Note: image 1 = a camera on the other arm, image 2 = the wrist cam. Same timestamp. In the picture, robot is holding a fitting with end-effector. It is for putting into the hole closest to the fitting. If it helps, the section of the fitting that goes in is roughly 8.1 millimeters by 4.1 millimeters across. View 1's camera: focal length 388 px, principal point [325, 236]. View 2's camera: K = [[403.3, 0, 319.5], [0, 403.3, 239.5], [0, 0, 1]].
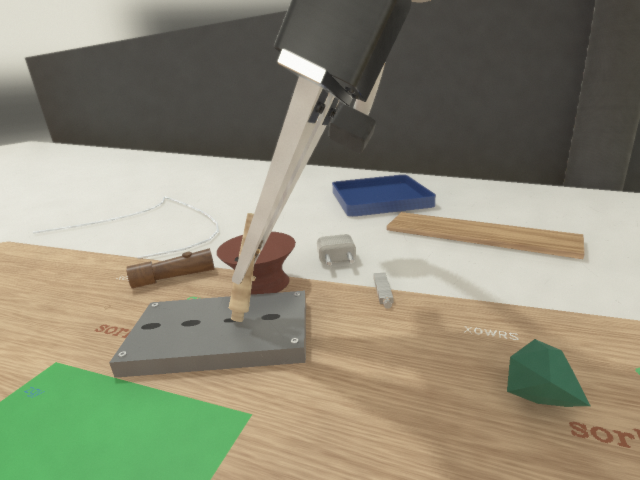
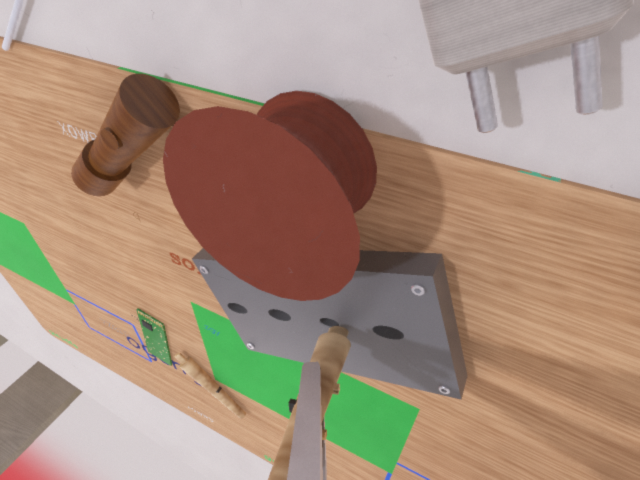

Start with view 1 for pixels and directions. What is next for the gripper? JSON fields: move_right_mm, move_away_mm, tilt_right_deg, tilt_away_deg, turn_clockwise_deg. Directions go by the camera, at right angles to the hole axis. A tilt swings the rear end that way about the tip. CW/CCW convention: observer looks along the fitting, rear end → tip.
{"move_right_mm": -3.8, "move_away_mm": 3.3, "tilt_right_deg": -17, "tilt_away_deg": -6, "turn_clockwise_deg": -12}
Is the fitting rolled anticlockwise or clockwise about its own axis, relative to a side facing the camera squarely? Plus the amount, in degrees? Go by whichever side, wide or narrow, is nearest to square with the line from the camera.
Hard to tell from this view: somewhere between 30.0 deg clockwise and 5.0 deg anticlockwise. A closer look or another angle would help.
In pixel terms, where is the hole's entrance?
[230, 320]
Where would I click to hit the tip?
[237, 320]
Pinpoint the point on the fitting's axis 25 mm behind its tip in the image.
[242, 283]
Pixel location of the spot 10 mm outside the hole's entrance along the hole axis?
[228, 307]
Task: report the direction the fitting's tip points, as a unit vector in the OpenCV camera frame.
[-0.19, 0.96, 0.20]
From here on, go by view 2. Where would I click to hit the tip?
[338, 330]
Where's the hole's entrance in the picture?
[329, 323]
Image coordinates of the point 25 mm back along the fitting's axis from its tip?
[322, 374]
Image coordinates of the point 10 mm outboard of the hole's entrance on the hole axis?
[317, 341]
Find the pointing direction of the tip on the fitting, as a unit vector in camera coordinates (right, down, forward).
[0.27, -0.43, 0.86]
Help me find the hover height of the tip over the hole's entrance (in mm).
1.0
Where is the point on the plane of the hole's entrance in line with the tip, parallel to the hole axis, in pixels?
[340, 328]
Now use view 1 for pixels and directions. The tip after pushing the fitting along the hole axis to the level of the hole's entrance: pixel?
[237, 321]
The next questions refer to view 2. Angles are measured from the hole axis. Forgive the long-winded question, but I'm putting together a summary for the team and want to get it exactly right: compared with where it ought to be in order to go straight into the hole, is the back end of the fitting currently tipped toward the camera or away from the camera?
Toward
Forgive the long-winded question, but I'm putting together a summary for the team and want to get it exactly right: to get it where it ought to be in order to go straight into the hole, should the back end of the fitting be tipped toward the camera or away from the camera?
Away
